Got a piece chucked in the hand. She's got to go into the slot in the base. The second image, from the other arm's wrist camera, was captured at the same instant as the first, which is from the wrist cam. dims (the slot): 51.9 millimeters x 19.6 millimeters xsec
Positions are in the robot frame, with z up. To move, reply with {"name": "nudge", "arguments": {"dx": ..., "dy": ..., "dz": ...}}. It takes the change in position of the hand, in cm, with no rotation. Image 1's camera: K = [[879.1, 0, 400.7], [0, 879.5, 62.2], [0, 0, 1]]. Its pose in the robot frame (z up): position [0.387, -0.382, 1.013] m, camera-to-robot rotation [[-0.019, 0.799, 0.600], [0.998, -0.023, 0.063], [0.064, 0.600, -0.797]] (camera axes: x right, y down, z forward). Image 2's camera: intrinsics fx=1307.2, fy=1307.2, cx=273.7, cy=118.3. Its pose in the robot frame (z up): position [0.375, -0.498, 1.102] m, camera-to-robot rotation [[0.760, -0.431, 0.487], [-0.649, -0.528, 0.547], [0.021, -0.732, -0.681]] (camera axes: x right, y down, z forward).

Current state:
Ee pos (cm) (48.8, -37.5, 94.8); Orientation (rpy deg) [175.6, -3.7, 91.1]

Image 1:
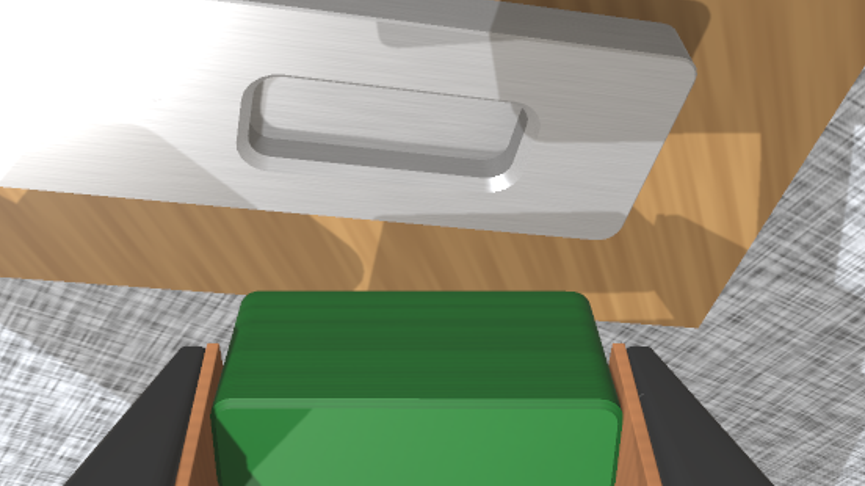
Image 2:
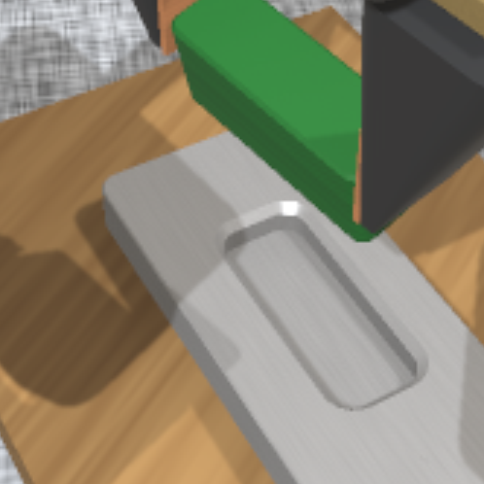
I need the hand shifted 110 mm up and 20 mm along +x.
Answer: {"name": "nudge", "arguments": {"dx": 2.0, "dy": 0.0, "dz": 11.0}}

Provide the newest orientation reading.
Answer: [175.6, -3.7, 91.1]

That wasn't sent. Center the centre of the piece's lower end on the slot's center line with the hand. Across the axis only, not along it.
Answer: {"name": "nudge", "arguments": {"dx": 0.6, "dy": -0.1, "dz": 0.0}}
